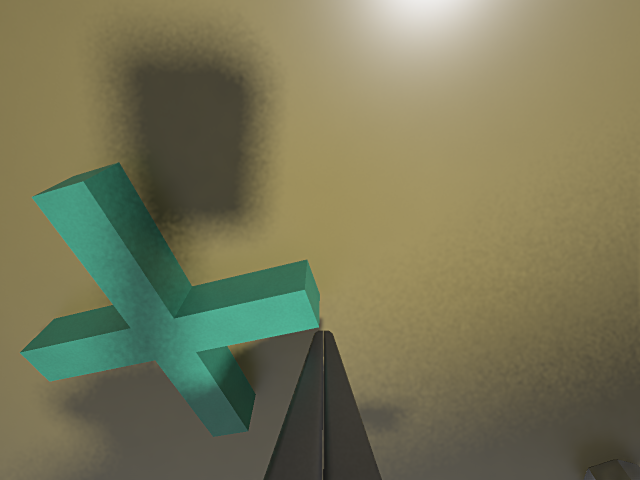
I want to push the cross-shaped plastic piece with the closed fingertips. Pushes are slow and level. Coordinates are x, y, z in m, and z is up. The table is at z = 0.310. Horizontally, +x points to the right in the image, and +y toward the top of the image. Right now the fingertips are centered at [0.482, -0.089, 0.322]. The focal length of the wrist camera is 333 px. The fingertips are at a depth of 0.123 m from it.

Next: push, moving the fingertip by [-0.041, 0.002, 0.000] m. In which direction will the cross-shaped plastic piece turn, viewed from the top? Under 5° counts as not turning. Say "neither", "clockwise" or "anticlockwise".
anticlockwise

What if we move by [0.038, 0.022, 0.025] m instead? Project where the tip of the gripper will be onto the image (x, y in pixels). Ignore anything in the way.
[464, 343]

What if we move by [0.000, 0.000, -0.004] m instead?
[323, 326]
